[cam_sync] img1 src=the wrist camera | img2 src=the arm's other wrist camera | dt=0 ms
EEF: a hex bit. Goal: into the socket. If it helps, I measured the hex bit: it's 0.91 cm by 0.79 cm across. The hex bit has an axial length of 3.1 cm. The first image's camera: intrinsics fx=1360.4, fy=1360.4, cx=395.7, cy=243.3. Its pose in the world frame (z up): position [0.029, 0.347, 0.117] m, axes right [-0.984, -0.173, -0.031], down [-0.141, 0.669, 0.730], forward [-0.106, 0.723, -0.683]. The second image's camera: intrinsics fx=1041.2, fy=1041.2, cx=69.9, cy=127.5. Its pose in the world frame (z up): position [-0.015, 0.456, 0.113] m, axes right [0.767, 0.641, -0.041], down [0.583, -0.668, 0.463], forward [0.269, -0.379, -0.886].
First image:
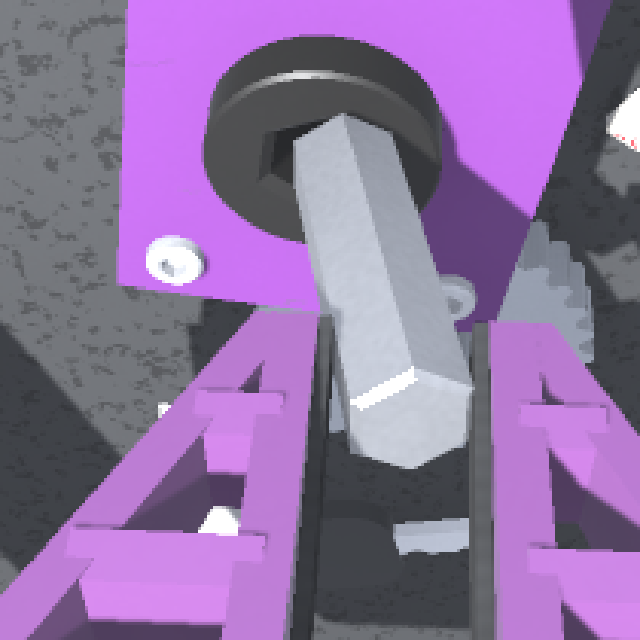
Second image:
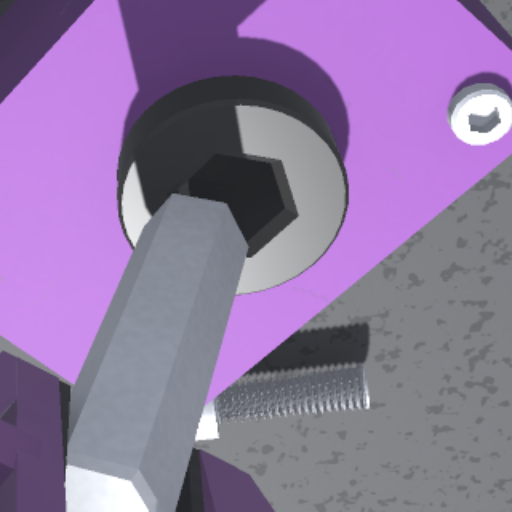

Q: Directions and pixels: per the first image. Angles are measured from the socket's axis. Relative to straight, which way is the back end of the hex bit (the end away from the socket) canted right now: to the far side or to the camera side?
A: Camera side

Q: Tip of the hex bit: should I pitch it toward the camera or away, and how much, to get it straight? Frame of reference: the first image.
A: Toward, 10°

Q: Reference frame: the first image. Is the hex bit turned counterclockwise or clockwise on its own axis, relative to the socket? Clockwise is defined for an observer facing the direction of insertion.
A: counterclockwise

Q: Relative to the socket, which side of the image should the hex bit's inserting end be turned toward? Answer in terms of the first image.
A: Right

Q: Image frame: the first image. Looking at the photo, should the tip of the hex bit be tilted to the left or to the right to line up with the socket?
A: To the right.

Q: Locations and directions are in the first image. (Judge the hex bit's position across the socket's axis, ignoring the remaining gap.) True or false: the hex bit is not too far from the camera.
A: True

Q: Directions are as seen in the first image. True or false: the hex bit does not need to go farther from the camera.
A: False
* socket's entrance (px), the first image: [321, 167]
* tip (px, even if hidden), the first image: [341, 157]
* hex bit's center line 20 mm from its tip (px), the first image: [384, 316]
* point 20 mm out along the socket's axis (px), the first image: [303, 355]
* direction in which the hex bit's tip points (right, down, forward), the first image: [-0.18, -0.60, 0.78]
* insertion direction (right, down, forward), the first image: [0.03, -0.73, 0.68]
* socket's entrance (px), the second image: [232, 204]
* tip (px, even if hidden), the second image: [196, 233]
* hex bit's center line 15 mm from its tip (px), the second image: [156, 345]
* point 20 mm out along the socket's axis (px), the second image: [260, 355]
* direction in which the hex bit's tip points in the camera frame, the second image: [0.30, -0.47, 0.83]
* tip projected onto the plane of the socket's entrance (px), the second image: [195, 220]
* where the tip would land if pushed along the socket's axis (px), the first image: [343, 140]

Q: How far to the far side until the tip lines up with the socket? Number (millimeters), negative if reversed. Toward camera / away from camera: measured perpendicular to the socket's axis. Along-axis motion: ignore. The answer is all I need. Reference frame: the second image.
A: -1.1

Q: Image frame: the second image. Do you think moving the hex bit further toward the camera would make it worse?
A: No
